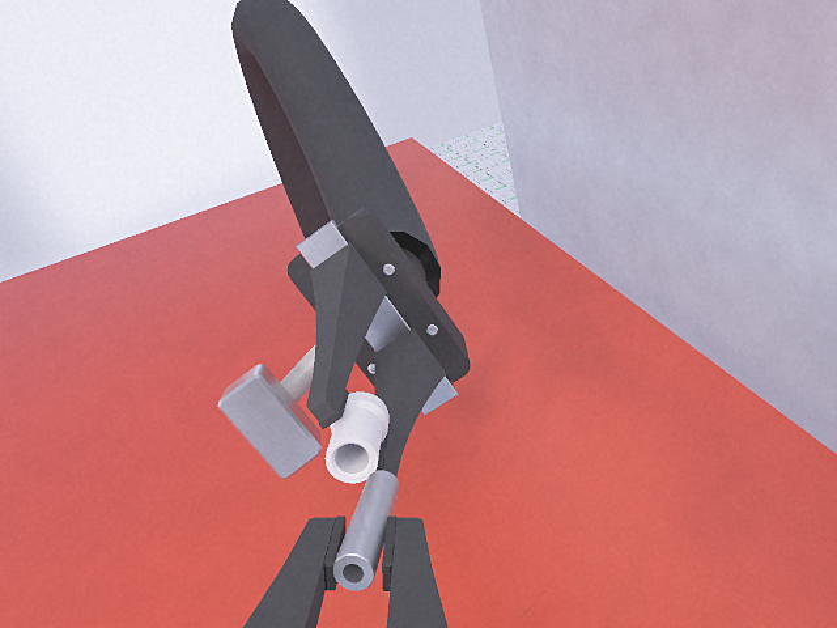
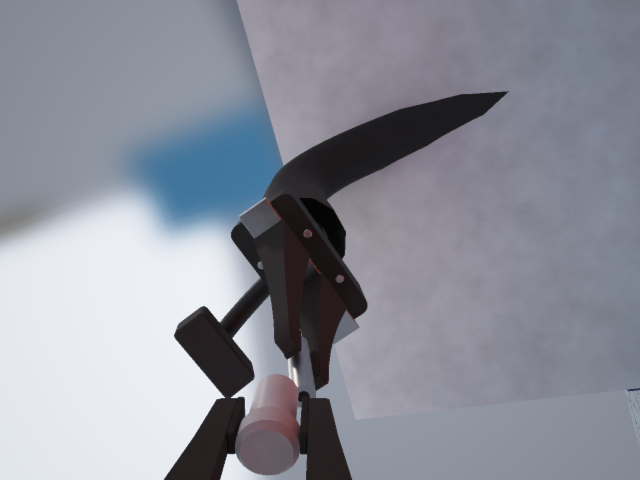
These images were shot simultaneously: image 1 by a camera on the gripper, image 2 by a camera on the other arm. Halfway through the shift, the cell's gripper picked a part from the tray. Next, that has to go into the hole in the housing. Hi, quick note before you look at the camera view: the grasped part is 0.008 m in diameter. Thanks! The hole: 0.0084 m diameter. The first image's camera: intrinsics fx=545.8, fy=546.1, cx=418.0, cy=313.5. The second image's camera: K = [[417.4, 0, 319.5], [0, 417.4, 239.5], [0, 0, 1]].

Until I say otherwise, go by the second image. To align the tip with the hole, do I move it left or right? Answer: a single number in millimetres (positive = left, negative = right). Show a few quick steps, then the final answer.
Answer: Tip at (303, 396), hole at (276, 393)
Gap along the axis ≈ 4.8 mm
Pushed straight in, it lands at (302, 406)
Its miss has a component of 27.3 px right
Scale that way ≈ 3.37 px/mm
Offset = 27.3 / 3.37 = 8.1 mm
So: 8.1
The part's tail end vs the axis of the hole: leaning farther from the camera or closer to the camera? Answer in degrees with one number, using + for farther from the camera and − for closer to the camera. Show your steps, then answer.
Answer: Tip at (303, 396)
20 mm back along its center line: (299, 360)
If it were straight, that would be at (305, 363)
The difference has a component of 2.4 px closer to the camera
At about 2.54 px/mm, that's 2.4 / 2.54 = 0.9 mm
Its tail end leans asin(0.9 / 20) = 3° that way, so its tip points farther from the camera
So: -3
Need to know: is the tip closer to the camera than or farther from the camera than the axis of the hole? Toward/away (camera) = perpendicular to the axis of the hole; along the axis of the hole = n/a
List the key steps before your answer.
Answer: The second image: tip at (303, 396), hole at (276, 393)
The first image: tip at (382, 485), hole at (351, 460)
Let g be the gap along the axis, d the offset away from the second image's camera, and s the offset to the right in the second image
s ≈ 8.1 mm
In the second image it looks 0.3 mm out along the axis: 0.56 g - 0.83 d + 0.05 s = 0.3
In the first image it looks 8.6 mm across the axis (right is positive): 0.58 d + 0.82 s = 8.6
Solving: g = 4.8 mm, d = 3.4 mm
So: Farther
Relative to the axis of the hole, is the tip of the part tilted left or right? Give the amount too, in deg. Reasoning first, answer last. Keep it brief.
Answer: Tip at (303, 396)
20 mm back along its center line: (299, 360)
If it were straight, that would be at (305, 363)
The difference has a component of 6.5 px left
At about 2.81 px/mm, that's 6.5 / 2.81 = 2.3 mm
Its tail end leans asin(2.3 / 20) = 7° that way, so its tip points right
So: 7 degrees right
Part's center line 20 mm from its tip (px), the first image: (365, 538)
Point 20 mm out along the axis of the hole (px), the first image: (340, 512)
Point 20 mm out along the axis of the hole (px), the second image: (282, 358)
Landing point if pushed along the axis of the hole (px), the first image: (384, 474)
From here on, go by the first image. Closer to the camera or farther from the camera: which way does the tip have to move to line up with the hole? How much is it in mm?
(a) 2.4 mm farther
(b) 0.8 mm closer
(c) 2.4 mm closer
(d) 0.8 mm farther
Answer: c
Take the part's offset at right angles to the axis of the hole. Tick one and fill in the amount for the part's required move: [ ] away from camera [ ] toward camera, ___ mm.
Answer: Toward camera, 2.4 mm
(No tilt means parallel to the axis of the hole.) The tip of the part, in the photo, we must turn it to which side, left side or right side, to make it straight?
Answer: left
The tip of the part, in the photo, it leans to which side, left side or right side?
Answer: right
